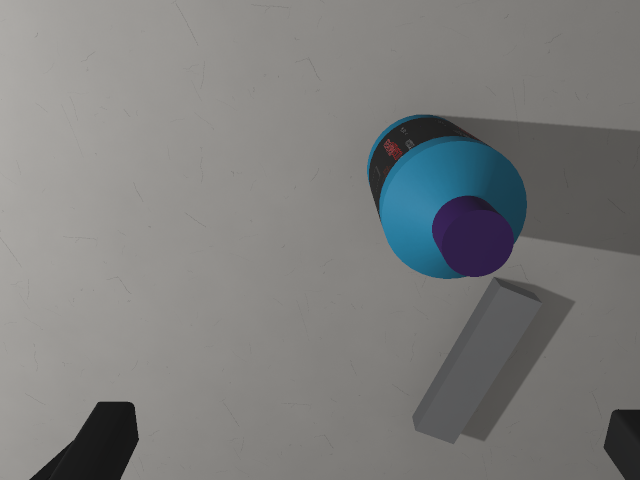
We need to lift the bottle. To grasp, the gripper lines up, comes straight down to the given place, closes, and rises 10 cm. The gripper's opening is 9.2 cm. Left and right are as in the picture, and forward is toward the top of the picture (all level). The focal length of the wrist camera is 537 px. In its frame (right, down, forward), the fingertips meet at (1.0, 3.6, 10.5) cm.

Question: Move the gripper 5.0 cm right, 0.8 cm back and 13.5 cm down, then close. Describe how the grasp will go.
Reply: It's held firmly, and lifts cleanly.
